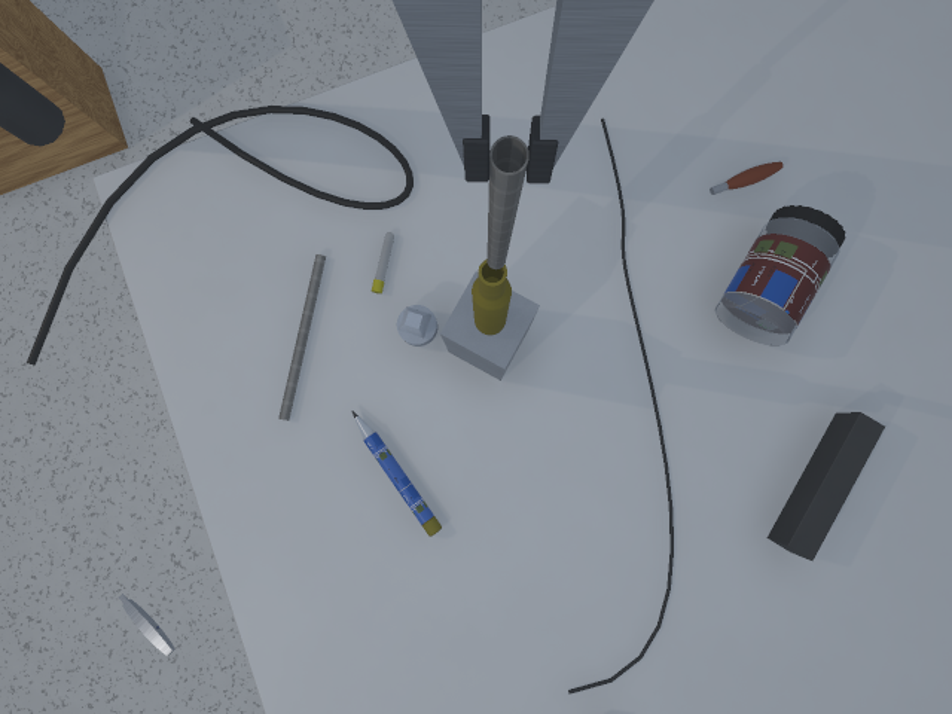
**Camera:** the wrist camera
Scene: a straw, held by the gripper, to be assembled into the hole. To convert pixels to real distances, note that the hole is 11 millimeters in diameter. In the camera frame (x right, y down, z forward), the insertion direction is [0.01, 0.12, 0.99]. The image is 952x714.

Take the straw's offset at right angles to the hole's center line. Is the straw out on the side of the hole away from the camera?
Yes
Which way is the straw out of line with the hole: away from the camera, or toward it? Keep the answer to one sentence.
It is out of line away from the camera.
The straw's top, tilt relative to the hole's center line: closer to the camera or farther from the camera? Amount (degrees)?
7° closer
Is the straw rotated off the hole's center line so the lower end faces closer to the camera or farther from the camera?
Farther
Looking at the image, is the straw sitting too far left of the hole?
No
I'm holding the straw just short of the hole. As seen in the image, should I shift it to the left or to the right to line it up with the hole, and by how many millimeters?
To the left, 1.4 mm
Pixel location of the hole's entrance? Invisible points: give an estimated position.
(492, 272)
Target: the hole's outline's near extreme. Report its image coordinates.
(492, 282)
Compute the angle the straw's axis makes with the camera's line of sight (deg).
9
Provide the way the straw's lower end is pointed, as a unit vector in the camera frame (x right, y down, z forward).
[0.02, 0.00, 1.00]
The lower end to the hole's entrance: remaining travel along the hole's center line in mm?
Hard to tell from this far: roughly 0 to 15 mm. A closer look would settle it.
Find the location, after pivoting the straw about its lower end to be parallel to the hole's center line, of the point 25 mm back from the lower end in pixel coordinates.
(497, 244)
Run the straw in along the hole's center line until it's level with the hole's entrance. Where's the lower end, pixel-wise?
(496, 261)
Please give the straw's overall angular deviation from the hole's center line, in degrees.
7
